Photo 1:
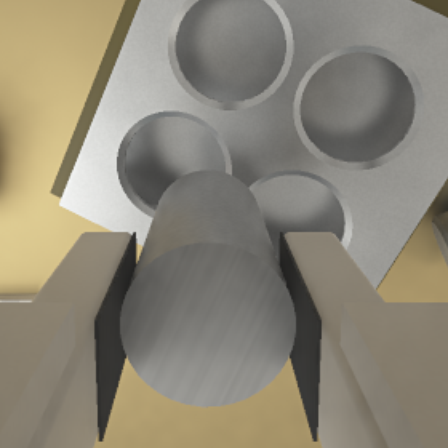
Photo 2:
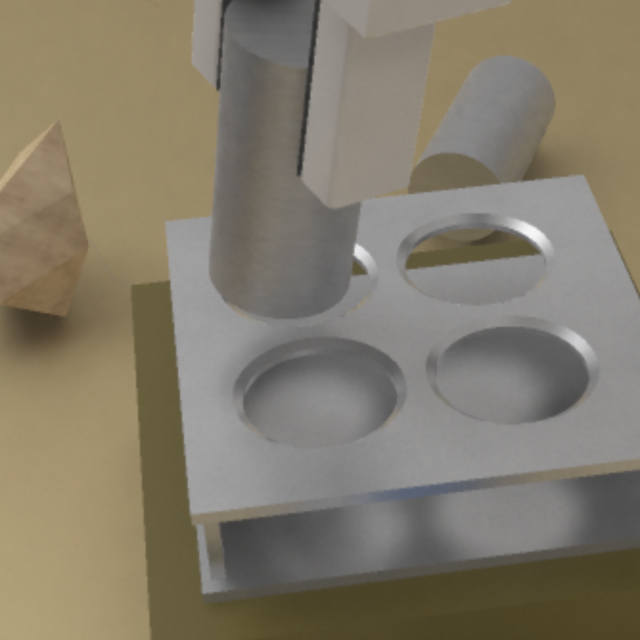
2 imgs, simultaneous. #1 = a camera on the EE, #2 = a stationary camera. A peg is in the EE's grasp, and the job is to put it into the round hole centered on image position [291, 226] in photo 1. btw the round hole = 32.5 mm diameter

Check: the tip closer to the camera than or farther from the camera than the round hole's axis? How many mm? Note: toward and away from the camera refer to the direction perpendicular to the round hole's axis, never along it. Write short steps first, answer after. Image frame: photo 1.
Photo 1: tip at (207, 221), round hole at (291, 226)
Photo 2: tip at (279, 272), round hole at (319, 390)
Let g be the gap along the axis, d the offset away from photo 1's camera, and s the offset to the right in photo 1
s ≈ -24.9 mm
In photo 1 it looks -2.0 mm out along the axis: 0.4 g + 0.9 d + 0.18 s = -2.0
In photo 2 it looks 25.9 mm out along the axis: 0.77 g - 0.25 d - 0.59 s = 25.9
Solving: g = 13.5 mm, d = -3.2 mm
=> 3.2 mm closer
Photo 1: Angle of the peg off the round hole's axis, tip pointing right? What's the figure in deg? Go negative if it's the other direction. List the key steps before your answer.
Tip at (207, 221)
50 mm back along its center line: (207, 300)
If it were straight, that would be at (172, 322)
The difference has a component of 32.1 px right
At about 5.17 px/mm, that's 32.1 / 5.17 = 6.2 mm
Its tail end leans asin(6.2 / 50) = 7° that way, so its tip points left
=> -7
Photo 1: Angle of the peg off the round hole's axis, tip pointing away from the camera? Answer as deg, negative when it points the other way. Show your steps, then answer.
If it were straight, the peg would be seen about 24° from end-on
It's seen about 17° from end-on
Its tail end leans 24 - 17 = 7° closer to the camera, so its tip points farther from the camera
=> 7
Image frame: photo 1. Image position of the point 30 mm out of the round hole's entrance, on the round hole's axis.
(294, 273)
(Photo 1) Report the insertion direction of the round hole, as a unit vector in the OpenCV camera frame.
[0.14, -0.25, 0.96]
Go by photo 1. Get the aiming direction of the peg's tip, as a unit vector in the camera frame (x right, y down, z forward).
[0.00, -0.15, 0.99]
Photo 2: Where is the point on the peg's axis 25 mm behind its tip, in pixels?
(289, 176)
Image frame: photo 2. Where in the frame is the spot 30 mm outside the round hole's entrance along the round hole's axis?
(310, 272)
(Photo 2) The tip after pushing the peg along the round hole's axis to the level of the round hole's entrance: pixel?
(284, 323)
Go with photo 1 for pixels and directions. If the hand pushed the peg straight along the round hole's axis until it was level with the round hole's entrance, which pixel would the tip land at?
(213, 204)
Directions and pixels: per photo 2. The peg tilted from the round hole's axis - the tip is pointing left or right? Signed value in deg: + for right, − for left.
-9
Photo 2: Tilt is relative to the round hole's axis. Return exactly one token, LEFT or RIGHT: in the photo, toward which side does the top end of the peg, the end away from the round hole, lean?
RIGHT
